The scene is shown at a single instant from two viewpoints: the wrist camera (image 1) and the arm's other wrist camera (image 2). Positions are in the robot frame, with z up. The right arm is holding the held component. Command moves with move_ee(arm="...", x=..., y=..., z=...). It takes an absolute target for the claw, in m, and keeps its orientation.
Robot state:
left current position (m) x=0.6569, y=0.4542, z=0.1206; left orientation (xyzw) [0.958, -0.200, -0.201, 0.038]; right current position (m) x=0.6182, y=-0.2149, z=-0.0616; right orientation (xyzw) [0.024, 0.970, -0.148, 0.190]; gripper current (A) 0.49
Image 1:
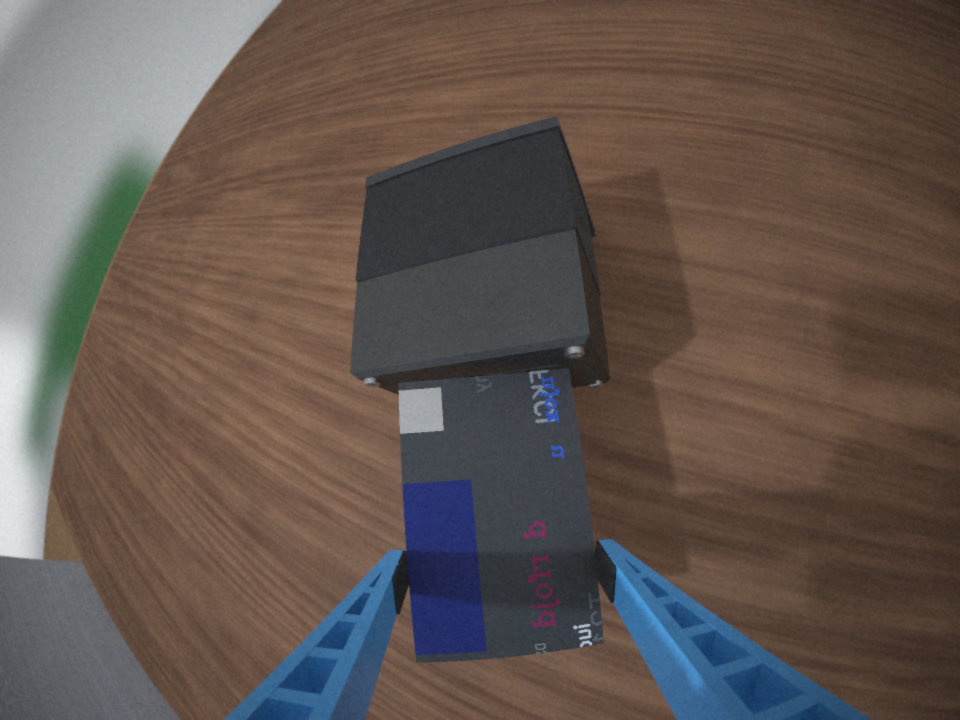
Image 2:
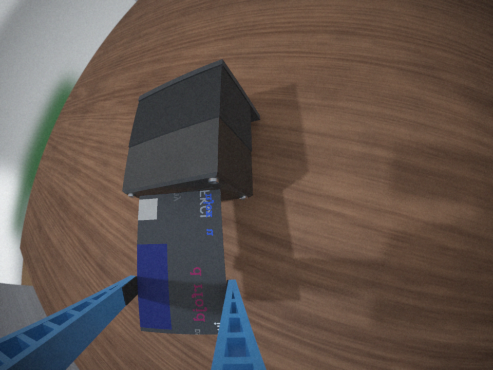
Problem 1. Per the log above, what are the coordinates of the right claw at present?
x=0.6182, y=-0.2149, z=-0.0616
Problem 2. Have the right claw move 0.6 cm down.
move_ee(arm="right", x=0.6182, y=-0.2149, z=-0.0676)
